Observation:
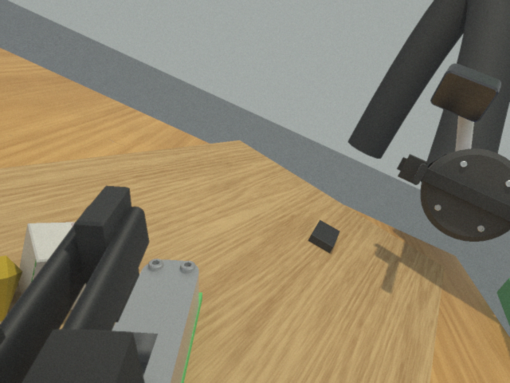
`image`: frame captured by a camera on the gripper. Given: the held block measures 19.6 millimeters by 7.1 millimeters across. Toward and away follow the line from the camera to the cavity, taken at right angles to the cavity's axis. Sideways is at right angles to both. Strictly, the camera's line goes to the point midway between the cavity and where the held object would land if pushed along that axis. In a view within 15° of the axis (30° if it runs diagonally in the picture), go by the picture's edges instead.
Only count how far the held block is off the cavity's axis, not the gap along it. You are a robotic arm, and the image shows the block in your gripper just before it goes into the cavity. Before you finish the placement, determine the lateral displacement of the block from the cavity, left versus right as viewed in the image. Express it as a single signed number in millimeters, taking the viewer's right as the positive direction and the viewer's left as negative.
-2.5 mm
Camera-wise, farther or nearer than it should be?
Farther
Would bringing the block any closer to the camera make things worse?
No
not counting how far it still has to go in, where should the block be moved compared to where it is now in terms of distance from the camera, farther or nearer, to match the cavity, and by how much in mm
nearer, 2.5 mm
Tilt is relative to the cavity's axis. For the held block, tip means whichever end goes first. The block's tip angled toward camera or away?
away
